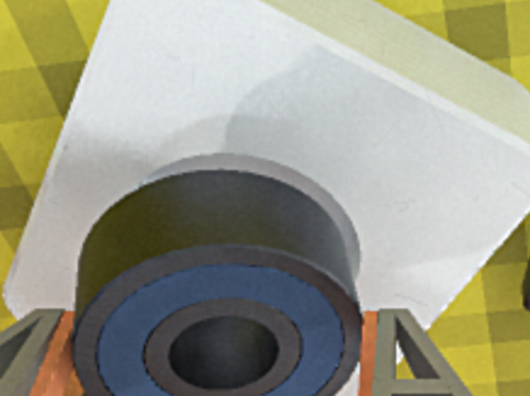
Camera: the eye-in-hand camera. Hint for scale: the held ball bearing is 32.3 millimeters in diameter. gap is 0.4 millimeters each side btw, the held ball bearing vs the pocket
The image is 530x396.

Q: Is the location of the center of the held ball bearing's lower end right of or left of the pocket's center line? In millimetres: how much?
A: Left, 2.2 mm
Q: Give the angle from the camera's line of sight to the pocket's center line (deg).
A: 42 degrees
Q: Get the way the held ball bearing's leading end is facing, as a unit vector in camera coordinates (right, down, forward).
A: [-0.22, -0.68, 0.70]
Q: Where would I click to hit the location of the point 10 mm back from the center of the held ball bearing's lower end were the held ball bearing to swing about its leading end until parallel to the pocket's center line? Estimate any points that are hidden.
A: [203, 335]
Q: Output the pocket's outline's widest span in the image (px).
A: 244 px
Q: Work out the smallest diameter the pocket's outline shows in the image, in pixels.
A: 176 px
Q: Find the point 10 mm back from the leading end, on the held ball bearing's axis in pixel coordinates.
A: [222, 334]
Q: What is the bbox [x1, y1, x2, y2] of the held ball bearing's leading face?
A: [78, 169, 346, 364]
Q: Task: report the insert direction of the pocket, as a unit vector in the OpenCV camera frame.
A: [0.00, -0.69, 0.73]
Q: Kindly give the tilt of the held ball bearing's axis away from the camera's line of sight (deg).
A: 42 degrees
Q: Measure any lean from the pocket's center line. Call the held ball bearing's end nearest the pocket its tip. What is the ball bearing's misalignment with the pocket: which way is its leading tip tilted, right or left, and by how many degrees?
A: Left, 12 degrees
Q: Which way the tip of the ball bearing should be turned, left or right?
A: It should be turned to the right.
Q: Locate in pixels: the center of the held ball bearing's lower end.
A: [217, 276]
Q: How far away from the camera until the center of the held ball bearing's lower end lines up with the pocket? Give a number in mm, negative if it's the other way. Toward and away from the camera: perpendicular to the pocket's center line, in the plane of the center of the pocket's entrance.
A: +6.4
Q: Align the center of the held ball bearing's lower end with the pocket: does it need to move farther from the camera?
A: Yes
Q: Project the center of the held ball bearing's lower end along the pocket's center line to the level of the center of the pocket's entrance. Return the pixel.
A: [233, 214]
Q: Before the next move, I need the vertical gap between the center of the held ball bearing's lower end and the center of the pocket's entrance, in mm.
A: 12.4 mm
